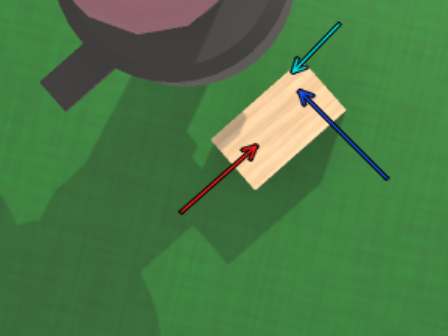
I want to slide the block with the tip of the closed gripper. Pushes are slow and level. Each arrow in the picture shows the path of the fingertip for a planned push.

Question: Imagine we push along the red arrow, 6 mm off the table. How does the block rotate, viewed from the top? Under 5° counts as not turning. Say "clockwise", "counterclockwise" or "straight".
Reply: straight
